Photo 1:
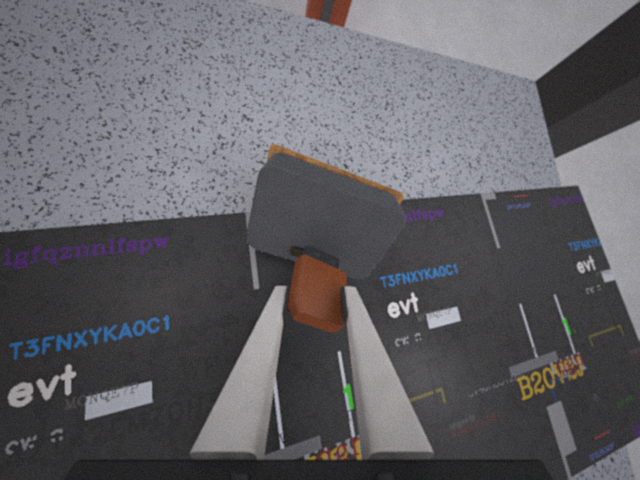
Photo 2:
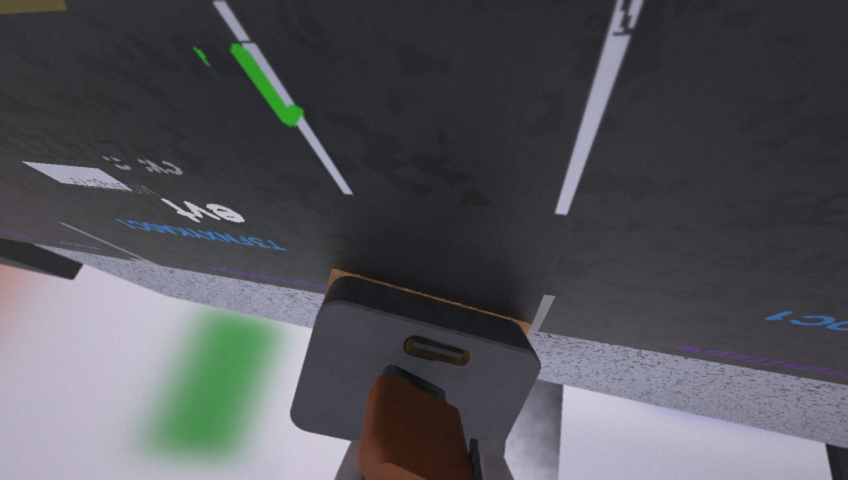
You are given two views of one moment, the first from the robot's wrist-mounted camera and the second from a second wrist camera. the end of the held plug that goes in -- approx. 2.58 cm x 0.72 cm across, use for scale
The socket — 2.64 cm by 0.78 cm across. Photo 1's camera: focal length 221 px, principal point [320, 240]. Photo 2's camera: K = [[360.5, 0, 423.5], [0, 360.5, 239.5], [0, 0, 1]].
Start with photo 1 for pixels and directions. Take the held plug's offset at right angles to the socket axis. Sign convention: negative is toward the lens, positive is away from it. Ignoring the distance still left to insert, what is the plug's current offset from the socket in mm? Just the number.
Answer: -8.4
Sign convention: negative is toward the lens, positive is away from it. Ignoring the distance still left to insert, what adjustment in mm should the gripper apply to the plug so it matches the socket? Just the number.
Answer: 8.4
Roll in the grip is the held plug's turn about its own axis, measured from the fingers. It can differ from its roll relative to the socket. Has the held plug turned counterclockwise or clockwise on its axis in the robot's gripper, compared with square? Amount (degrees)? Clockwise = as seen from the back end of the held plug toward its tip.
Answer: clockwise, 30.4°
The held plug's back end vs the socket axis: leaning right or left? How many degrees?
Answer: right, 0.9°
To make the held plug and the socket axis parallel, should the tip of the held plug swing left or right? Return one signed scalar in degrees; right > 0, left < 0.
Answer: +0.9
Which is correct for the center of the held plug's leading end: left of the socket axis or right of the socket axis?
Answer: right
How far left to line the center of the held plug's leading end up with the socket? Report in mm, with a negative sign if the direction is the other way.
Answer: +9.1
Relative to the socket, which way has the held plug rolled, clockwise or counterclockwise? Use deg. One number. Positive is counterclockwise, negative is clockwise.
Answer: -12.2
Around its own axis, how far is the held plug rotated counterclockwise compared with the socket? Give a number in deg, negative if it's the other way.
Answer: -12.2
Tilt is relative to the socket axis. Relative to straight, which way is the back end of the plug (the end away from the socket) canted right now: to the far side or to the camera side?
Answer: Far side
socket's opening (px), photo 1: [308, 254]
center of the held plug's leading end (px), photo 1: [321, 255]
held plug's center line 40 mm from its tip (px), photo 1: [318, 312]
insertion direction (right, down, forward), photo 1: [0.05, -0.59, 0.80]
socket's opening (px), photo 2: [438, 351]
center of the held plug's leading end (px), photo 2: [414, 384]
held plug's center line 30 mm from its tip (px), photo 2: [416, 445]
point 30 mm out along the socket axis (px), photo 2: [447, 409]
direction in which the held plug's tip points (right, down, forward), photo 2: [-0.05, -0.20, 0.98]
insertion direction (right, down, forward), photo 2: [-0.06, -0.30, 0.95]
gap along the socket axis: 8.7 mm
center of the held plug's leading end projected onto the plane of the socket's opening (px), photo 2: [413, 369]
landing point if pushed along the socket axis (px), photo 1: [322, 246]
